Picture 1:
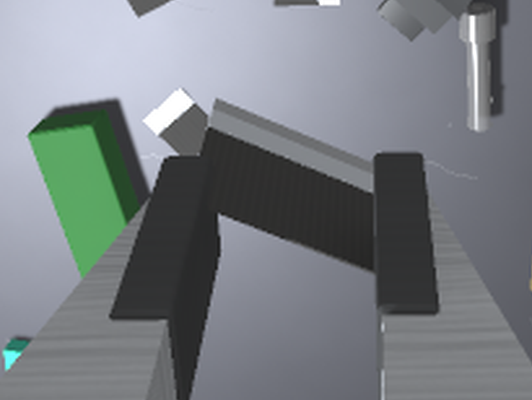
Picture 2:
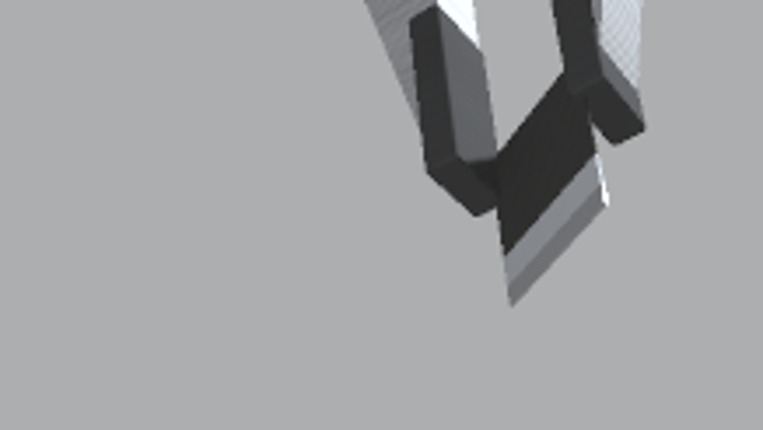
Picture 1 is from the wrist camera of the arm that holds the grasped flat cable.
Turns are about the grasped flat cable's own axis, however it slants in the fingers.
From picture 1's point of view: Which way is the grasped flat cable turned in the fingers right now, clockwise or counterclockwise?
clockwise

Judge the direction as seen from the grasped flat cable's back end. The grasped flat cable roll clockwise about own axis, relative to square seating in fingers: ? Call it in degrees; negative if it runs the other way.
26.1

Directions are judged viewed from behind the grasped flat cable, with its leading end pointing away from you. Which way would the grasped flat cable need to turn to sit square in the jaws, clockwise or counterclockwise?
counterclockwise
